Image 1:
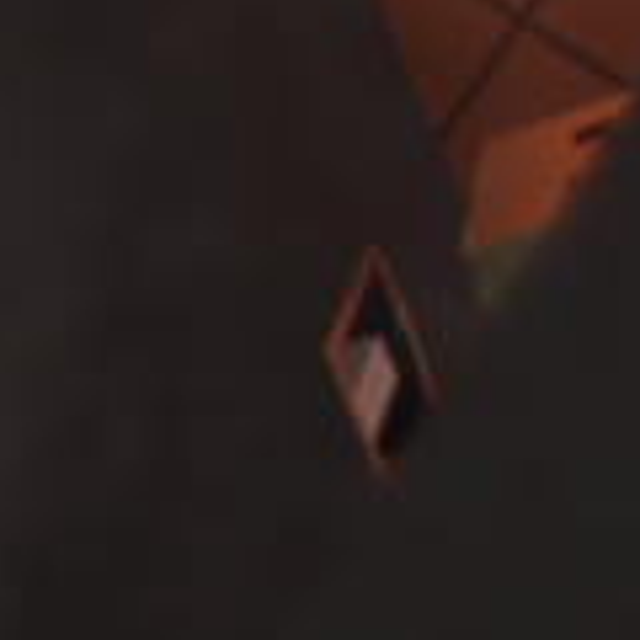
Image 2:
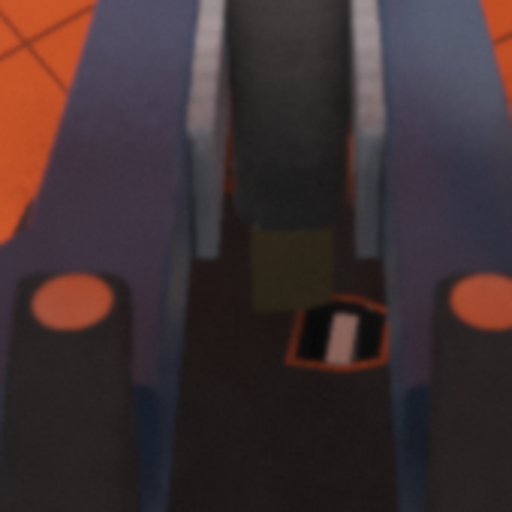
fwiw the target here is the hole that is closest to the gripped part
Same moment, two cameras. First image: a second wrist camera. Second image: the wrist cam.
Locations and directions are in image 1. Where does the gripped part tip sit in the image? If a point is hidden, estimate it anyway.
[500, 266]

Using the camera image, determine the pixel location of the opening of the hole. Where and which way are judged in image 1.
[390, 387]

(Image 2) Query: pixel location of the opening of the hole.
[342, 332]

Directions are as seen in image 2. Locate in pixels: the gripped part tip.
[293, 282]

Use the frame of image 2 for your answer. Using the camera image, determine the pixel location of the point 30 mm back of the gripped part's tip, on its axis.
[289, 15]

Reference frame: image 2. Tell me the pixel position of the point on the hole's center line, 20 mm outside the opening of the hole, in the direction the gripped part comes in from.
[344, 167]

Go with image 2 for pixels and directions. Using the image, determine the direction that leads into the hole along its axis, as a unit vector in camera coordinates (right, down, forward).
[0.00, 0.88, 0.47]

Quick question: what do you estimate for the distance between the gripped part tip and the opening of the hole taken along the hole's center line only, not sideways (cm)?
0.74 cm

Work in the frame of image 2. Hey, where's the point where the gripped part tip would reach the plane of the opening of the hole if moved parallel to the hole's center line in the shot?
[293, 341]

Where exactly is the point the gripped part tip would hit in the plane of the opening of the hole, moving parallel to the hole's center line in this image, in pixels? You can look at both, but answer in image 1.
[342, 320]

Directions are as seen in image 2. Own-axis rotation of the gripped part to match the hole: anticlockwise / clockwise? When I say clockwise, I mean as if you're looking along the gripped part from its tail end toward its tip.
clockwise

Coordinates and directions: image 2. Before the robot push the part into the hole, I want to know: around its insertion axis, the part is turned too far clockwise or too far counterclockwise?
Too far counterclockwise

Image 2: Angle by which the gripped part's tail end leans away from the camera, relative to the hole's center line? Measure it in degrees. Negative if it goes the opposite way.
-1

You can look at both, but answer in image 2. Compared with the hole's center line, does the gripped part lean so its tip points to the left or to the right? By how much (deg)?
0°

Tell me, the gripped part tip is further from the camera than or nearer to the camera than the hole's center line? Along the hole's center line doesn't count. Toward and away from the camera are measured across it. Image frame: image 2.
nearer
